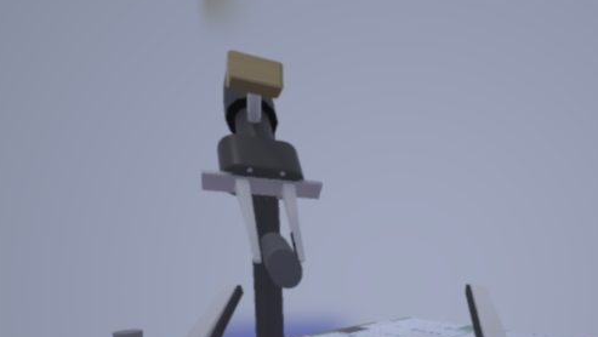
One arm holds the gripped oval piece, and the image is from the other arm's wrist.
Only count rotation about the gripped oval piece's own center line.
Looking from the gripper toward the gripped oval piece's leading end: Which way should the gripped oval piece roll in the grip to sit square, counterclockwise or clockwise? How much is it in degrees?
counterclockwise, 24°
